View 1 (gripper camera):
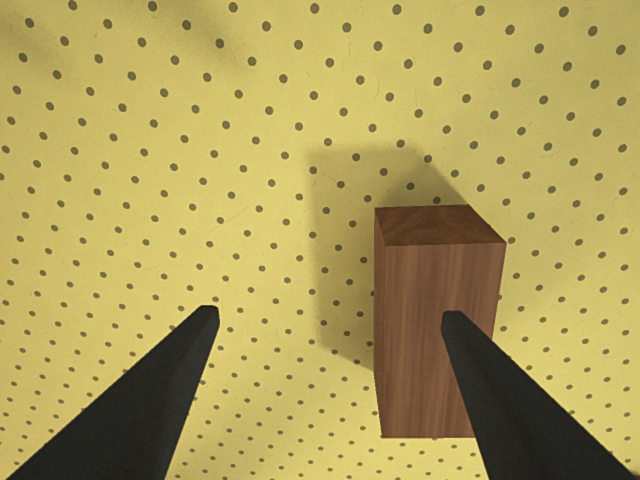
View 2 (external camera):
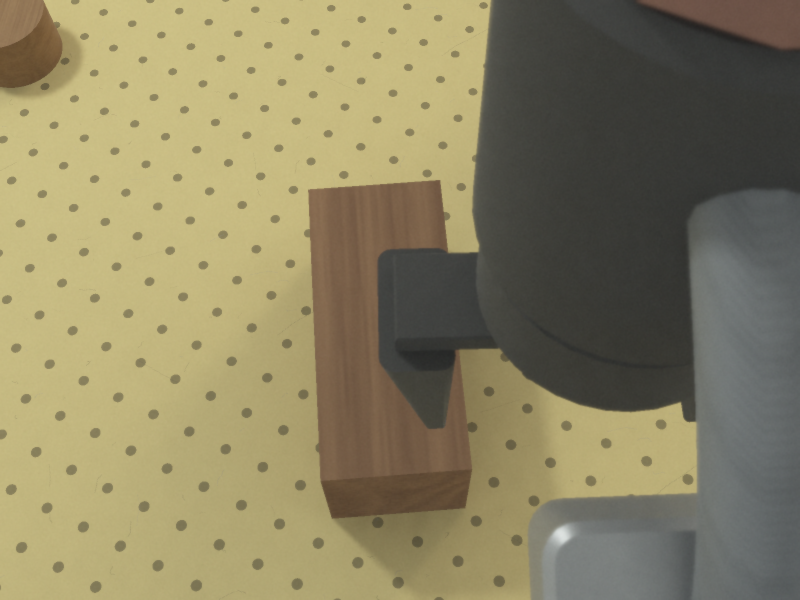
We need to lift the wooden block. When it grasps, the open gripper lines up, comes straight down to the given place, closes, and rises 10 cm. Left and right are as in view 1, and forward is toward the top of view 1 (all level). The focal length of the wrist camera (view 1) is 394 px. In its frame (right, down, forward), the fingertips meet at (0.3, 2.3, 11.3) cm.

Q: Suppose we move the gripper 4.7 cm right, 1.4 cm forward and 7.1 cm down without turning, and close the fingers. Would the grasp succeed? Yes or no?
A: No

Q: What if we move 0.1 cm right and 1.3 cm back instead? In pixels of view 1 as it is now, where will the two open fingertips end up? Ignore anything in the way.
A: (226, 352) and (438, 357)

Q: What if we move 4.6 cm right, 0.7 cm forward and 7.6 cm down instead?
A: (361, 209) and (503, 211)
